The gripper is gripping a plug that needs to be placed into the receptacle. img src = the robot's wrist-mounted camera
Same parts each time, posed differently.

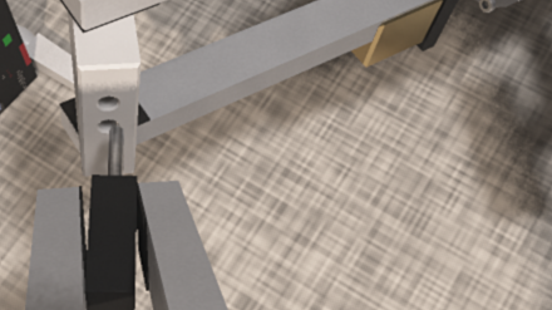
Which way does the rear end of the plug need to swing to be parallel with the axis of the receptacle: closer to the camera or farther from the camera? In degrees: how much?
6.7° farther
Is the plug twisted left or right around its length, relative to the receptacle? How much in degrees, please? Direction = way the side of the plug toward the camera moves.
1.0° left
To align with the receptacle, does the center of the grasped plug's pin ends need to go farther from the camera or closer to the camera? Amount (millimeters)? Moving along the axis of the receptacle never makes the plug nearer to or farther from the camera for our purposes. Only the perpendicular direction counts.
4.6 mm closer
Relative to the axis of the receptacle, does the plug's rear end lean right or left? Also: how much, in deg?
6.7° left
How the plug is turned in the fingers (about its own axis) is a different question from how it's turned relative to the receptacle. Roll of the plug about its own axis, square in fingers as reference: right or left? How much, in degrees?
0.3° right
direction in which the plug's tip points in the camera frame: [-0.02, -0.80, 0.60]

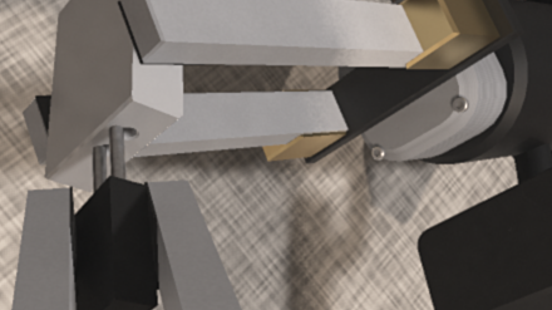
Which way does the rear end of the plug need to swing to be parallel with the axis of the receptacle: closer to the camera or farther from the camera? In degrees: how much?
3.9° farther
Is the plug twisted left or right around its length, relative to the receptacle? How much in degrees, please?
2.8° left
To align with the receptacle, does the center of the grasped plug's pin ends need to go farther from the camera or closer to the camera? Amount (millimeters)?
2.5 mm farther
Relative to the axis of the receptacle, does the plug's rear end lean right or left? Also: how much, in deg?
3.8° right
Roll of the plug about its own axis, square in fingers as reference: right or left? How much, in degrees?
28.2° right
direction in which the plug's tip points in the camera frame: [-0.08, -0.85, 0.52]

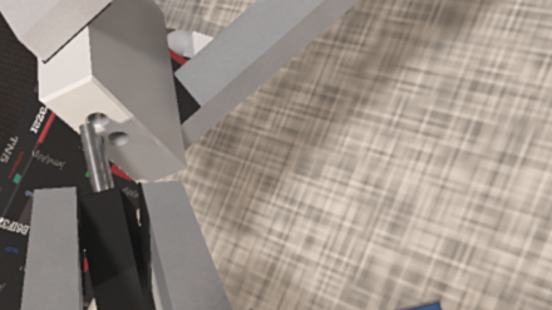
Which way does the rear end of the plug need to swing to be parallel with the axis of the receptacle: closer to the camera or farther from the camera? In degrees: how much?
16.2° closer
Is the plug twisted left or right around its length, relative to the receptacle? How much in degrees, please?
17.8° right
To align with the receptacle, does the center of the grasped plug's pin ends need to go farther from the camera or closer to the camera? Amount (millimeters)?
1.8 mm farther
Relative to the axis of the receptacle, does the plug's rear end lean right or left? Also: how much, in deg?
7.0° right
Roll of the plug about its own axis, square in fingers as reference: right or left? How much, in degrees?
13.2° left
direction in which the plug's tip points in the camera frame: [-0.22, -0.94, 0.25]

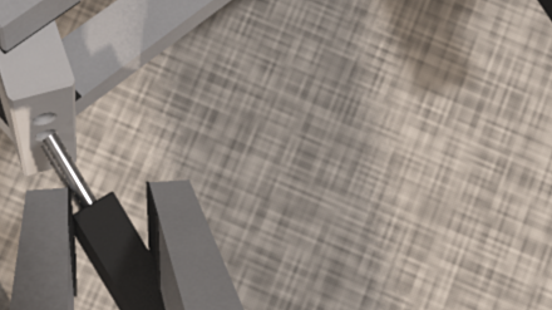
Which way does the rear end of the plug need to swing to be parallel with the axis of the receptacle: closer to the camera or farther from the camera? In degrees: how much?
16.5° closer
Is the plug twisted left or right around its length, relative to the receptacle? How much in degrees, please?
0.0°
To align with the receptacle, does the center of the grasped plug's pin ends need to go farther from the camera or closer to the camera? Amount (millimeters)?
0.1 mm closer
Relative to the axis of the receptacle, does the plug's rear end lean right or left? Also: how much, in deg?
13.3° right
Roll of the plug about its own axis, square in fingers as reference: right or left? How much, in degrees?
7.7° right
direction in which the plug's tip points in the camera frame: [-0.51, -0.86, -0.04]
